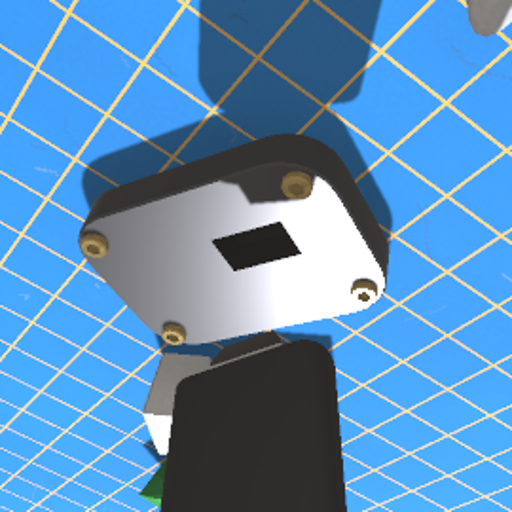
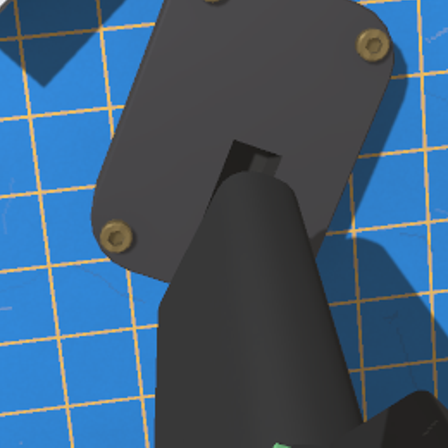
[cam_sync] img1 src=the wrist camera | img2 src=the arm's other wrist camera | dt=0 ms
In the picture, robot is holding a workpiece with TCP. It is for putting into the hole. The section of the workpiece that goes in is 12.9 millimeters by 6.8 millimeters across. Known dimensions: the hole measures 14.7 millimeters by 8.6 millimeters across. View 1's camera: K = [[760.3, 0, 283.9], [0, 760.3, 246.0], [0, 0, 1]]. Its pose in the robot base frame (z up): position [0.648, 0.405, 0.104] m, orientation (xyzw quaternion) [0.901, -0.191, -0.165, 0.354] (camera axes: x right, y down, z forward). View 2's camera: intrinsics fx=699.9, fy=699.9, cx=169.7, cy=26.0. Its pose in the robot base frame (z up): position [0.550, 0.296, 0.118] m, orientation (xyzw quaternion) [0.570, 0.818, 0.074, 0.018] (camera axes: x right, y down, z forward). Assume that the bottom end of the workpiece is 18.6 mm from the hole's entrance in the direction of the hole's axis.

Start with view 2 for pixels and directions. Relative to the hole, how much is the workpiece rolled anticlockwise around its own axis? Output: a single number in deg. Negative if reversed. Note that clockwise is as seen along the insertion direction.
-2.0

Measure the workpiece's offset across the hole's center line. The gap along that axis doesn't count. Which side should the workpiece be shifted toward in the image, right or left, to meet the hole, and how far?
Right, 4.8 mm

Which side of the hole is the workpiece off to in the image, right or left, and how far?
Left, 4.8 mm

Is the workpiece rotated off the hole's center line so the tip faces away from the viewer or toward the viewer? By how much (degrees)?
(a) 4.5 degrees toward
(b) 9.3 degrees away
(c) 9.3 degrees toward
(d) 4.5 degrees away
c

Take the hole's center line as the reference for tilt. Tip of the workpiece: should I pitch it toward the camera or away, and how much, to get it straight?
Away, 9.3°

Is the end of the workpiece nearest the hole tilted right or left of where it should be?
right

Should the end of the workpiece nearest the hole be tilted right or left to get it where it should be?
left

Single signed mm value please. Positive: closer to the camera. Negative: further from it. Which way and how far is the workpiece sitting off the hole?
3.5

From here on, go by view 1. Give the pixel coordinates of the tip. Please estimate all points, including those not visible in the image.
[255, 347]

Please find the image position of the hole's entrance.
[256, 247]

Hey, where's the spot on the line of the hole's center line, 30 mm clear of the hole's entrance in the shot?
[220, 383]

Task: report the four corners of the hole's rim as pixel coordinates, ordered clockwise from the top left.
[210, 240], [280, 221], [302, 254], [234, 271]

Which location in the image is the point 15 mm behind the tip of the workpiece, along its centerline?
[253, 418]

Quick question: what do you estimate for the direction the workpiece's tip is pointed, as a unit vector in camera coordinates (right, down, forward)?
[-0.01, -0.63, 0.77]

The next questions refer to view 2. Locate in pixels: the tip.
[221, 227]

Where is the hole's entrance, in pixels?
[241, 188]

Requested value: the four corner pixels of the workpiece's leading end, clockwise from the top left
[219, 195], [252, 207], [224, 259], [192, 248]

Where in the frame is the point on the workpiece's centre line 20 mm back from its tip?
[233, 336]

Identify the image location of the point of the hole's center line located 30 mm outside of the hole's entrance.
[280, 279]

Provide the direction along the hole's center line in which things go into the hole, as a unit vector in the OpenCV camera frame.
[-0.06, -0.14, 0.99]

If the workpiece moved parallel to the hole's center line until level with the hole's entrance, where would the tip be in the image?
[207, 179]

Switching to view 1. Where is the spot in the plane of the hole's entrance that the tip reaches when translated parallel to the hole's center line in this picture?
[273, 268]
